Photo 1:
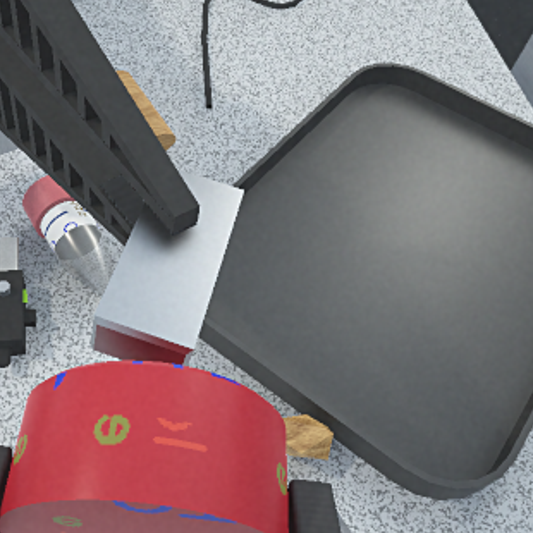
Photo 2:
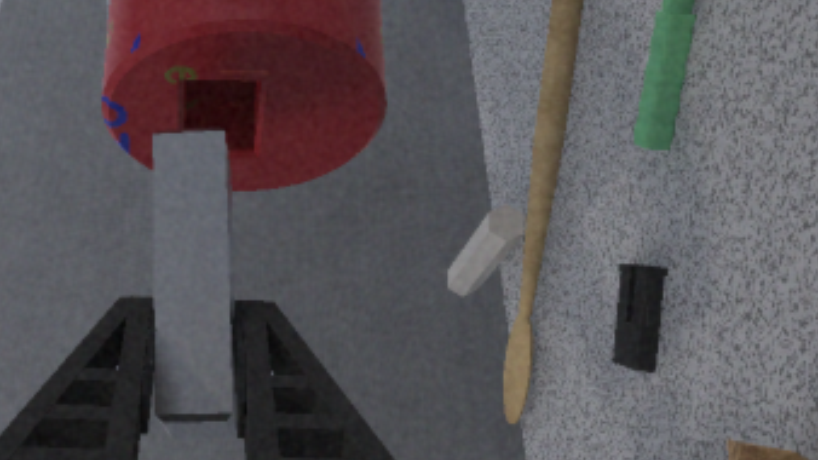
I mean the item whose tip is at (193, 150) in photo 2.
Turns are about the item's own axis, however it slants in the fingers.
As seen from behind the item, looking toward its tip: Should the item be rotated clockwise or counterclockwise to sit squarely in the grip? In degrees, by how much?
5° clockwise
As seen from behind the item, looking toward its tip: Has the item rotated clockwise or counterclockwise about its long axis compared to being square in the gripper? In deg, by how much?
5° counterclockwise
